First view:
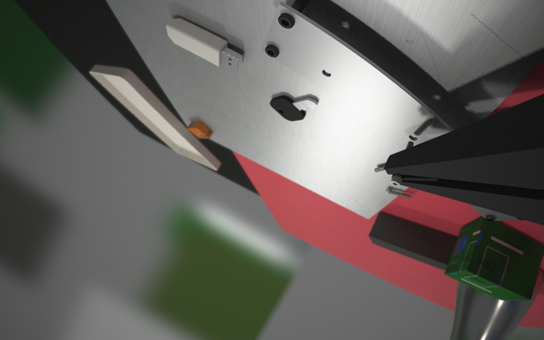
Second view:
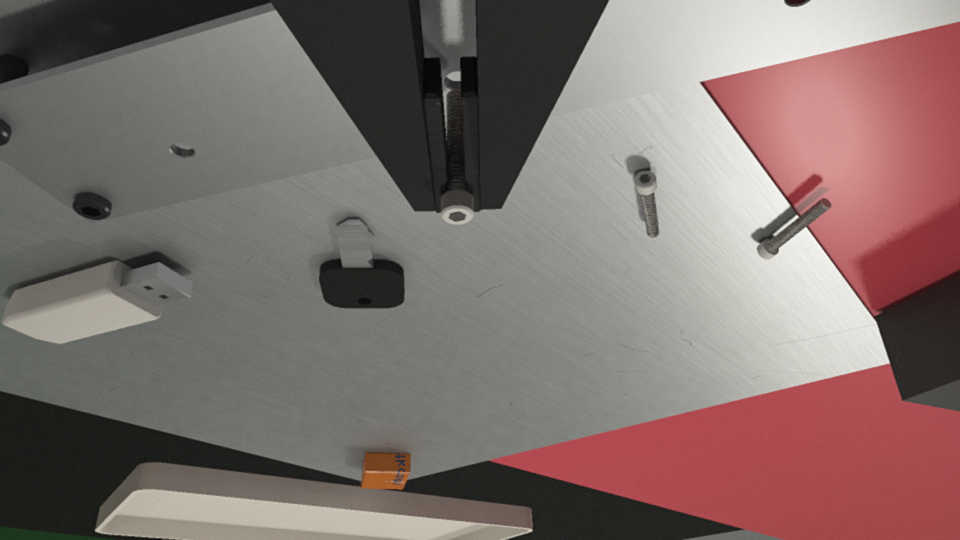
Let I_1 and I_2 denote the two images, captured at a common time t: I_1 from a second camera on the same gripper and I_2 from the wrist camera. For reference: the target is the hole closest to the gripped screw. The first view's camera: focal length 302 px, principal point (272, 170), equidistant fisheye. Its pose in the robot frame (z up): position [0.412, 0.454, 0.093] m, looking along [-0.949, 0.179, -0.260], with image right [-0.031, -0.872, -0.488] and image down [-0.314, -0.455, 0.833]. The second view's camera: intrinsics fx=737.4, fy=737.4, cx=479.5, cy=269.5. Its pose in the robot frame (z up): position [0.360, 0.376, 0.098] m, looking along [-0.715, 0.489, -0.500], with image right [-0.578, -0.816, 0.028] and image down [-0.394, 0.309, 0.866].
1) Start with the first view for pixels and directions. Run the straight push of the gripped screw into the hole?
Yes. It's lined up and straight, so guide it straight in.
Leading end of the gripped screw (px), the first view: (411, 142)
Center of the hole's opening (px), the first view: (413, 137)
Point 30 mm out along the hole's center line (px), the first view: (391, 192)
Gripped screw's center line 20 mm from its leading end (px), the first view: (397, 178)
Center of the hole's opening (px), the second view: (457, 81)
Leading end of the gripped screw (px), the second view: (455, 95)
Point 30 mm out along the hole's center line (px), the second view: (460, 242)
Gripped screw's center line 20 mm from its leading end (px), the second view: (457, 200)
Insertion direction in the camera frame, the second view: [-0.03, -0.87, 0.50]
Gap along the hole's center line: 3.0 mm
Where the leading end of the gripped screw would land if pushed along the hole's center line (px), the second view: (455, 81)
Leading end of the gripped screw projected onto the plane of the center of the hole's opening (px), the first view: (412, 137)
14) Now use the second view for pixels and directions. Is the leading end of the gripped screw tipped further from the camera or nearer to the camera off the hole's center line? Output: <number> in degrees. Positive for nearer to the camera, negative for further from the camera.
0
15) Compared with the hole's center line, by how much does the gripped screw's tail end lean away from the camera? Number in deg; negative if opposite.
0
